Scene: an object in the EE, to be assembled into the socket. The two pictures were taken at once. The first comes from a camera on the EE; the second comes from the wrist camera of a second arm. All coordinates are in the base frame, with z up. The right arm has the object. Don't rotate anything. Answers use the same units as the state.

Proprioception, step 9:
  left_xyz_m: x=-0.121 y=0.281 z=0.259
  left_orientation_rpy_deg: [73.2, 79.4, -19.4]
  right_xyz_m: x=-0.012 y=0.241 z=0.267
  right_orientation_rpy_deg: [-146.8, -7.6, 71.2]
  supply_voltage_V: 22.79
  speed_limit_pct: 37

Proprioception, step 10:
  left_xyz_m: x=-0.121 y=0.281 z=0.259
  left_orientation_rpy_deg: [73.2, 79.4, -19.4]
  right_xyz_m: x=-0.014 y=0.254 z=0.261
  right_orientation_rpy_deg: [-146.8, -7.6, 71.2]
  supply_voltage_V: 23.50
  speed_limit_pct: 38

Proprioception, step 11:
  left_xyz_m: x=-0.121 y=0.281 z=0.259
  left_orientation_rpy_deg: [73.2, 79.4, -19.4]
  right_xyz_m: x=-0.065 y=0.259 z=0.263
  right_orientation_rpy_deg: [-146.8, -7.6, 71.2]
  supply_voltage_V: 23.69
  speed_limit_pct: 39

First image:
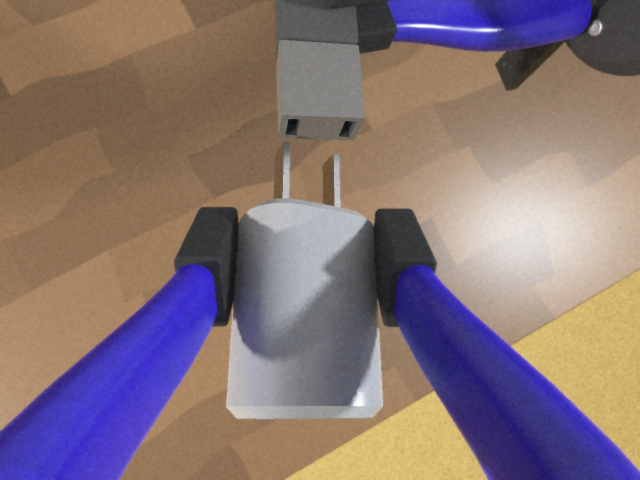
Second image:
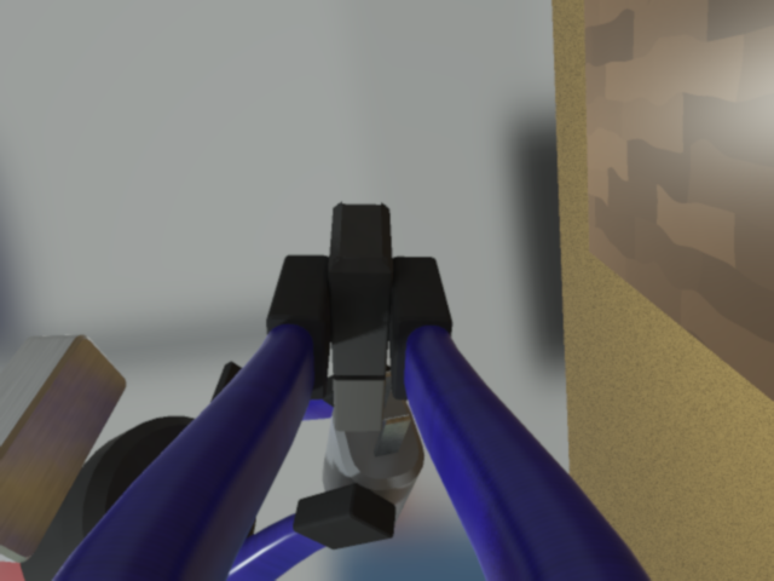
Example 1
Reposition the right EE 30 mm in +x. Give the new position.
x=-0.035 y=0.259 z=0.263
